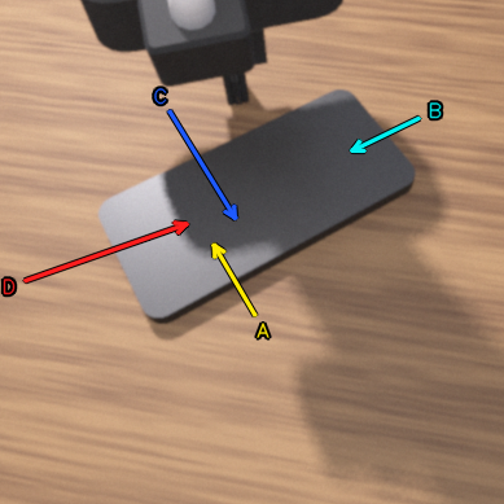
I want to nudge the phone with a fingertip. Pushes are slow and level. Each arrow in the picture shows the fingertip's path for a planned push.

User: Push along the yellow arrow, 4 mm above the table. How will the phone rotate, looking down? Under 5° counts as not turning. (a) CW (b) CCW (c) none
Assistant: a
